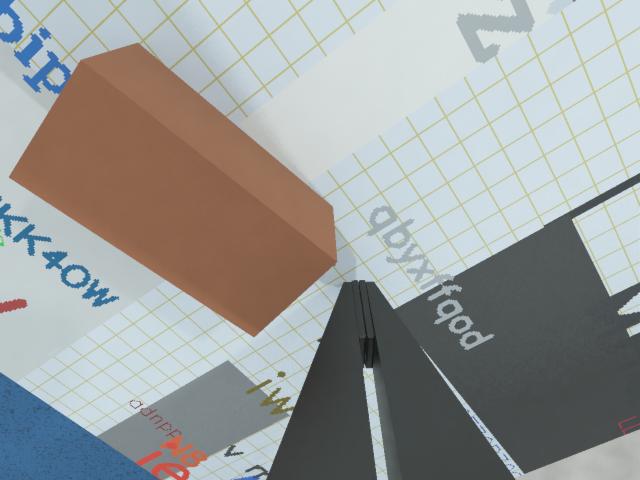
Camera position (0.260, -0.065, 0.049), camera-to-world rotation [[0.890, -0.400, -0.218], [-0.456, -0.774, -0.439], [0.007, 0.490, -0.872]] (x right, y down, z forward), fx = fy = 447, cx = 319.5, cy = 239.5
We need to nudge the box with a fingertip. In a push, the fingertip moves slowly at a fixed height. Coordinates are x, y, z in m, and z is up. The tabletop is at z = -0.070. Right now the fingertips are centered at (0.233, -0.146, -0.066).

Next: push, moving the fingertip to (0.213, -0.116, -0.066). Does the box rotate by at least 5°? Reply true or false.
true
